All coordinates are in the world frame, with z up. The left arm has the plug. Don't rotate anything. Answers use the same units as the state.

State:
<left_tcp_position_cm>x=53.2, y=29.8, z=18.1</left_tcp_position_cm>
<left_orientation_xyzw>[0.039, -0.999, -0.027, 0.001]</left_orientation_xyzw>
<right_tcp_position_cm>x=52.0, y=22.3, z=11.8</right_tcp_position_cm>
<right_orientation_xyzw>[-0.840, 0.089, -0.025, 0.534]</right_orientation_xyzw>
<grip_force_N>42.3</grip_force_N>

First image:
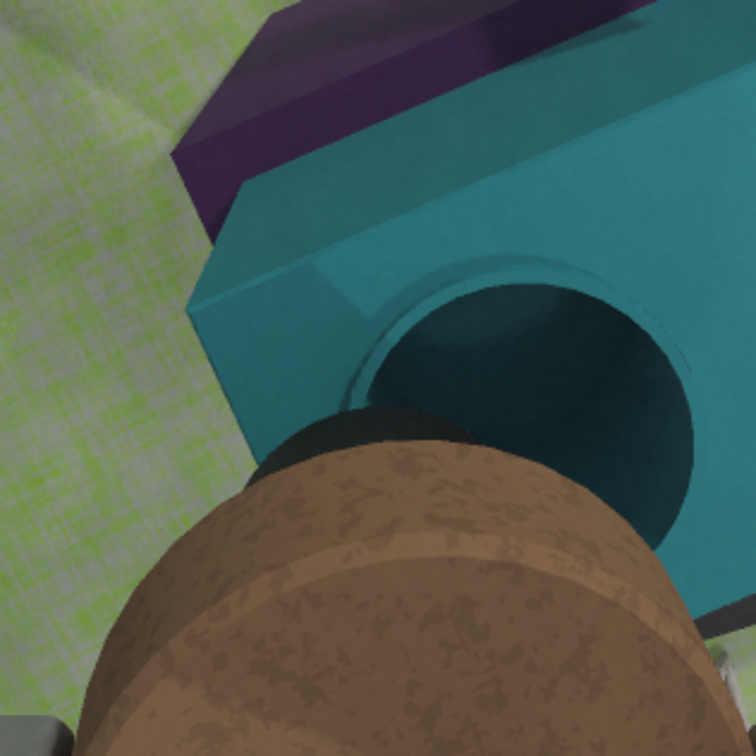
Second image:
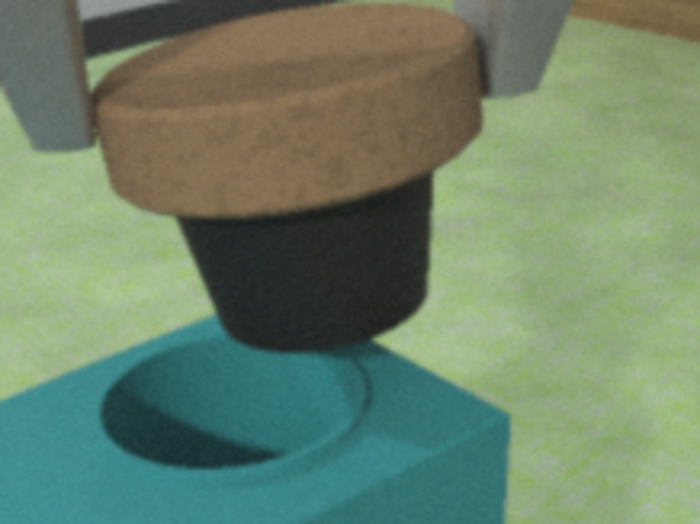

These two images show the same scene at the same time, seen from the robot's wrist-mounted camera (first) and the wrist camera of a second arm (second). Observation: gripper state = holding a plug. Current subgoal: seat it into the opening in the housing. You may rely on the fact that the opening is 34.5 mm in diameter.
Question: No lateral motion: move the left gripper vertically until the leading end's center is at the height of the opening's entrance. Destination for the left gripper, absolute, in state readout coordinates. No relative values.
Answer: x=53.2, y=29.8, z=17.2
